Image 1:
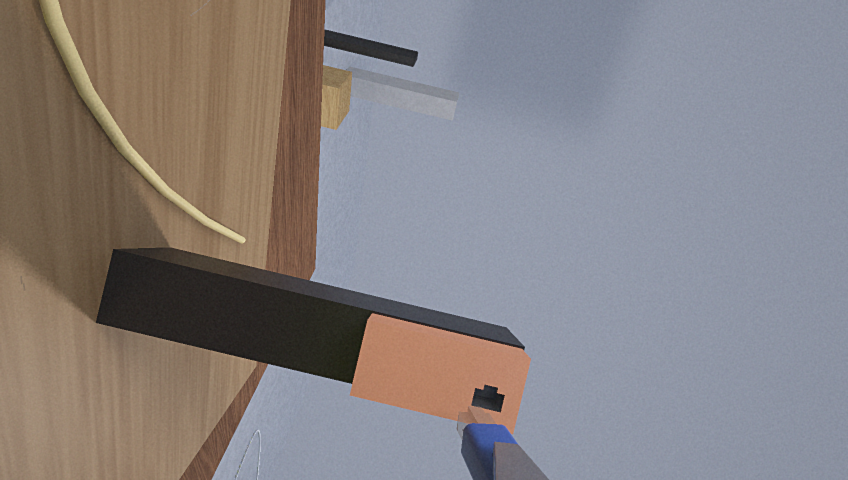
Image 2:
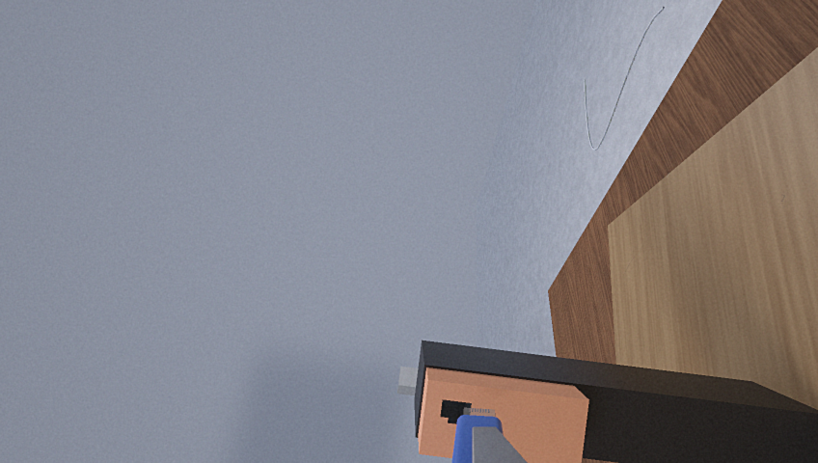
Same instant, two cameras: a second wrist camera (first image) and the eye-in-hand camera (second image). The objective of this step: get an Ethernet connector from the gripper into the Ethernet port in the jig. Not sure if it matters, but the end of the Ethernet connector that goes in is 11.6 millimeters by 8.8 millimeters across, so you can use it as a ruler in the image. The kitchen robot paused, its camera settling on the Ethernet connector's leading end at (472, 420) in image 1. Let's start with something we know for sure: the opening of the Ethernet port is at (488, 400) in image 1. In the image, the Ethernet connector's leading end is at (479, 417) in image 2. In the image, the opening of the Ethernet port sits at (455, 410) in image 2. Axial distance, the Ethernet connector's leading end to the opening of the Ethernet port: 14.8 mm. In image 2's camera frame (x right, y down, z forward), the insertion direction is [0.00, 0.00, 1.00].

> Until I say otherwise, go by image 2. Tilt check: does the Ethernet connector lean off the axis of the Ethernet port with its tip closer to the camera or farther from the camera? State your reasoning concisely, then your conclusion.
If it were straight, the Ethernet connector would be seen about 24° from end-on
It's seen about 20° from end-on
Its back end leans 24 - 20 = 4° closer to the camera, so its tip points farther from the camera
So: farther
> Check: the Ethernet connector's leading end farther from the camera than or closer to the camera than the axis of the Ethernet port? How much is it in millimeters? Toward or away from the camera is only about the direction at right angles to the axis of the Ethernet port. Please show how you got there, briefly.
Image 2: tip at (479, 417), Ethernet port at (455, 410)
Image 1: tip at (472, 420), Ethernet port at (488, 400)
Let g be the gap along the axis, d the offset away from image 2's camera, and s the offset to the right in image 2
s ≈ 8.0 mm
In image 2 it looks 4.5 mm out along the axis: 0.38 g + 0.92 d - 0.05 s = 4.5
In image 1 it looks 4.6 mm out along the axis: 0.35 g - 0.92 d - 0.17 s = 4.6
Solving: g = 14.9 mm, d = -0.8 mm
So: closer, 0.8 mm
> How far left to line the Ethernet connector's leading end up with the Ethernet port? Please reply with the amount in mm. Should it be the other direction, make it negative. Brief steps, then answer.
Tip at (479, 417), Ethernet port at (455, 410)
Gap along the axis ≈ 14.8 mm
Pushed straight in, it lands at (473, 402)
Its miss has a component of 19.3 px right
Scale that way ≈ 2.41 px/mm
Offset = 19.3 / 2.41 = 8.0 mm
So: 8.0
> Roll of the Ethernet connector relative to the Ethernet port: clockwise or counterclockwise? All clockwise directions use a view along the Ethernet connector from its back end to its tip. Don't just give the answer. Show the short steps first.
Across its tip, its midline runs from (463, 416) to (494, 417)
Matched to the Ethernet port, that would run from (464, 414) to (494, 419)
So it's rolled about 7° counterclockwise
So: counterclockwise
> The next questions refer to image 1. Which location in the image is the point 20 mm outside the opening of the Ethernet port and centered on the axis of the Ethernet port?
(495, 419)
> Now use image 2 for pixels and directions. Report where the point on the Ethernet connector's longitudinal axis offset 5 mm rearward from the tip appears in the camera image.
(479, 422)
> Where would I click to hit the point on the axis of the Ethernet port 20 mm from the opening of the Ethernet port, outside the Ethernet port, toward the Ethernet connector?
(461, 431)
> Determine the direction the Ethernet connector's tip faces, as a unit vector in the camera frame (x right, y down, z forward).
[0.15, 0.04, 0.99]
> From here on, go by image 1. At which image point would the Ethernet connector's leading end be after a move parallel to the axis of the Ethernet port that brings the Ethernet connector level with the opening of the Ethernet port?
(468, 406)
